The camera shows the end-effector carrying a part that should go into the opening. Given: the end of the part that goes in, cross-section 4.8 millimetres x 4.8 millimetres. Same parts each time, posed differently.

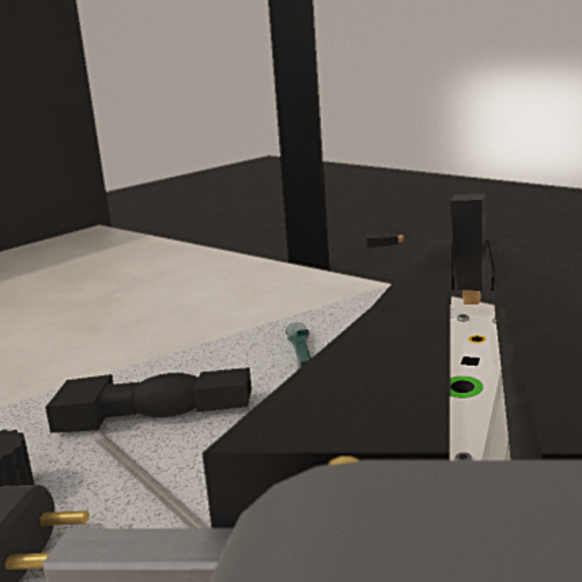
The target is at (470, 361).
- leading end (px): (472, 302)
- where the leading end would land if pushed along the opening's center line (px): (471, 365)

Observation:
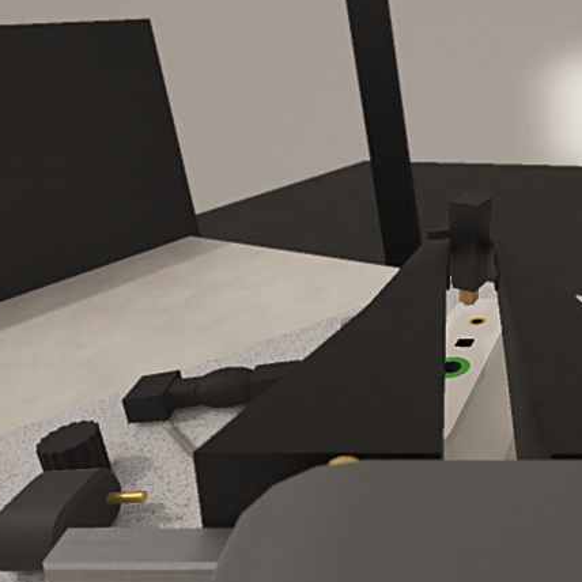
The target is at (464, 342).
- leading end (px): (468, 300)
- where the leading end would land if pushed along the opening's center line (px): (474, 349)

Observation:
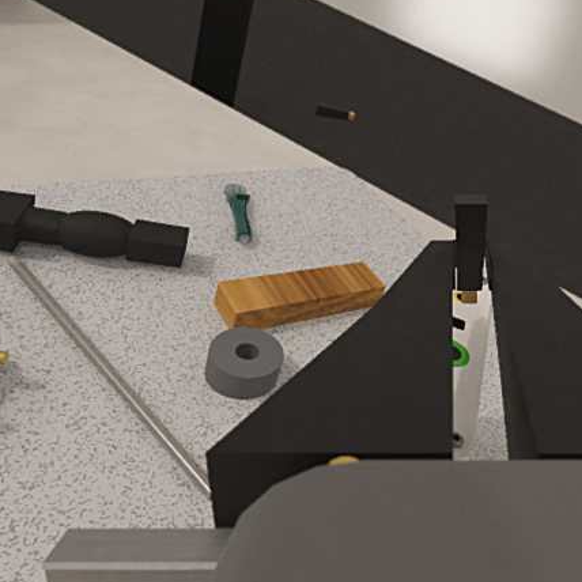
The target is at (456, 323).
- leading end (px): (469, 300)
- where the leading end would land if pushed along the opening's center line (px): (455, 331)

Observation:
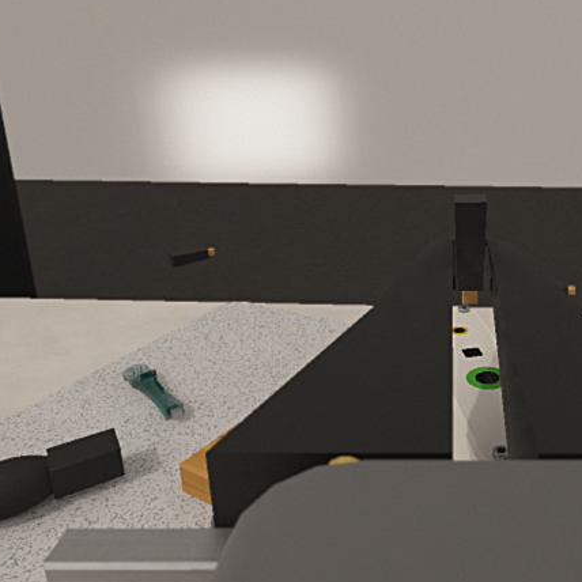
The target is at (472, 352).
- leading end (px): (469, 301)
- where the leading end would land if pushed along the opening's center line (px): (469, 348)

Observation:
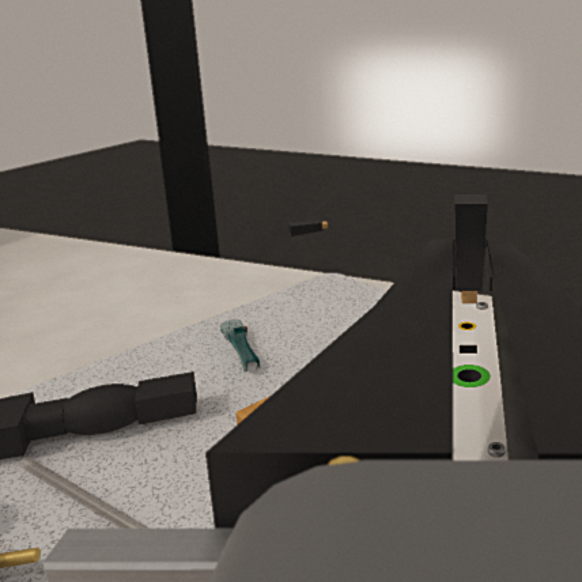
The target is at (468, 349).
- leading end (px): (469, 300)
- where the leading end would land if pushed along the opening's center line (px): (468, 349)

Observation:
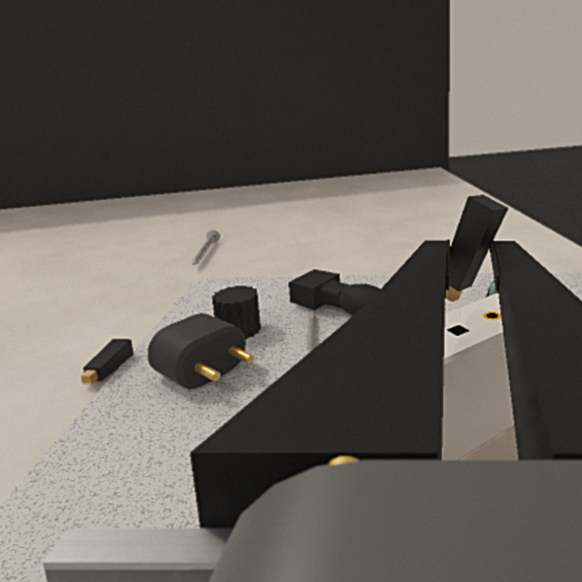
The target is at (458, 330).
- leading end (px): (449, 297)
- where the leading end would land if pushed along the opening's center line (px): (449, 336)

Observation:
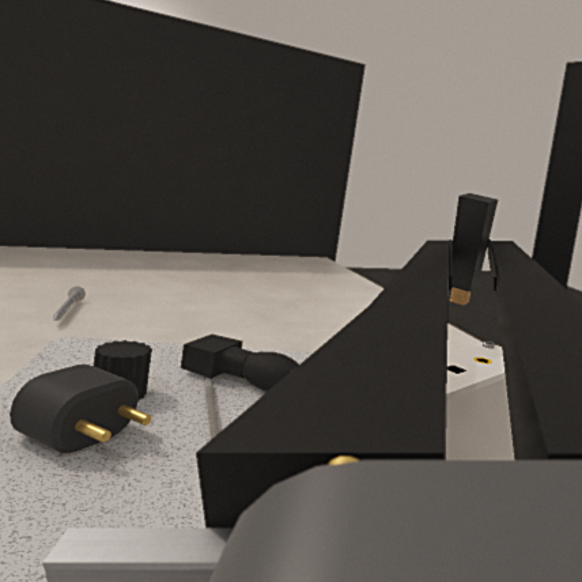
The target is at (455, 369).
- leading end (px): (459, 301)
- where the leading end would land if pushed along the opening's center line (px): (448, 365)

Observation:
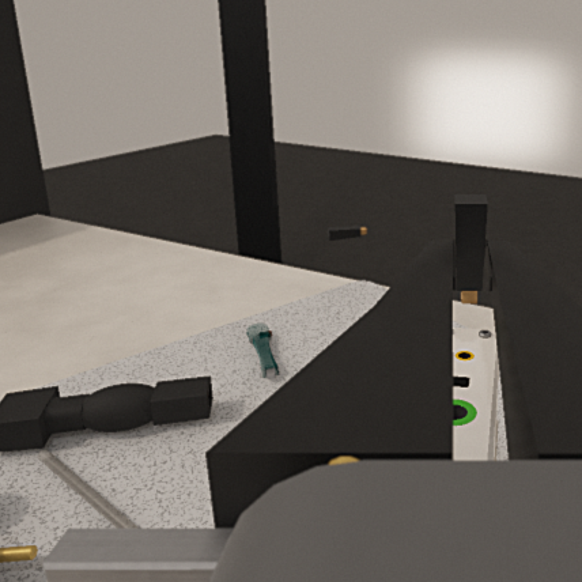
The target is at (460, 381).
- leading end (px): (469, 300)
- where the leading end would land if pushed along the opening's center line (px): (467, 363)
